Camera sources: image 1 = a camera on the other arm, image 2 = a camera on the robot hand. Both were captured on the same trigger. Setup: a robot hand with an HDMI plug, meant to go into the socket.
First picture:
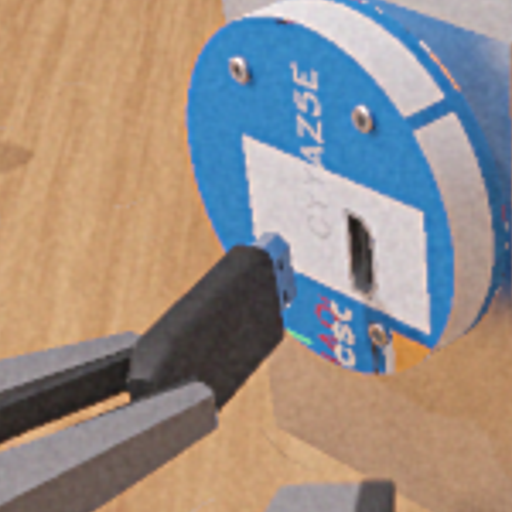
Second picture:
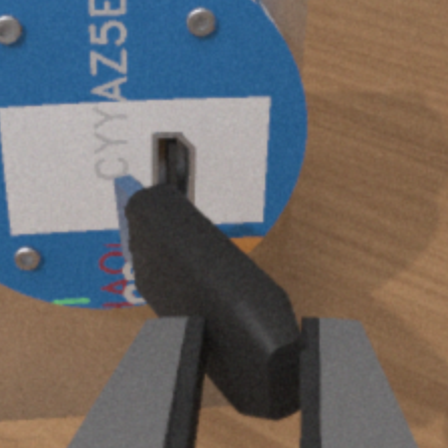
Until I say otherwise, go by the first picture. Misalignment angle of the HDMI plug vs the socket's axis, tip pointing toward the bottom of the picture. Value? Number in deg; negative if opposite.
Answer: -11.6
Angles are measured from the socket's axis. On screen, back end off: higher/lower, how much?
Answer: Lower, 11.6°
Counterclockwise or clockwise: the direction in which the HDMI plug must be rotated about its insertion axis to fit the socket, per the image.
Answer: clockwise
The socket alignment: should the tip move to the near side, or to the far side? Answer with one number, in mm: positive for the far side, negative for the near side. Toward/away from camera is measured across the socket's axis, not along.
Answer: -6.1
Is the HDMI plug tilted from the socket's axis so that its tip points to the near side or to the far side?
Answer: Far side
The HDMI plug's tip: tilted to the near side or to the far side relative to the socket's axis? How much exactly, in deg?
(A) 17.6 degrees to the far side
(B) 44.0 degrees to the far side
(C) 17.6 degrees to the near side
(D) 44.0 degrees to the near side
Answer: A
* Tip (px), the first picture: [282, 268]
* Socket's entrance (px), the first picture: [361, 256]
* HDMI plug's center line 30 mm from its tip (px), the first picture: [198, 356]
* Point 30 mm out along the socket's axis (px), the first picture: [231, 328]
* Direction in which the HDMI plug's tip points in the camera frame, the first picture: [0.33, -0.56, 0.76]
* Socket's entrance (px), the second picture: [173, 176]
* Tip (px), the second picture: [130, 213]
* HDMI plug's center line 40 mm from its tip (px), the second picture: [259, 352]
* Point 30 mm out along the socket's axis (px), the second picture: [191, 276]
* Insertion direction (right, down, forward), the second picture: [-0.20, -0.59, 0.78]
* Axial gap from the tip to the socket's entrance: 11.5 mm
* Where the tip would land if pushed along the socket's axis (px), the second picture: [127, 179]
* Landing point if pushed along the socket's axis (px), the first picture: [330, 242]
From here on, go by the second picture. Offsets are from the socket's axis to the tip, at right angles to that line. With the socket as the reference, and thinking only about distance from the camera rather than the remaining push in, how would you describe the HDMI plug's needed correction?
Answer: Further from the camera
